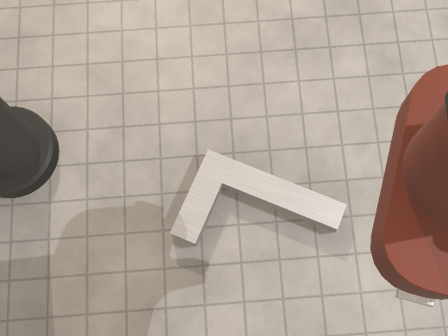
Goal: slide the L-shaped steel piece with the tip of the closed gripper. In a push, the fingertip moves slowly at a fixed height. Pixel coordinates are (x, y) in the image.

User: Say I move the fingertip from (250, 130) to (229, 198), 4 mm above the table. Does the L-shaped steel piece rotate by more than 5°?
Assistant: Yes
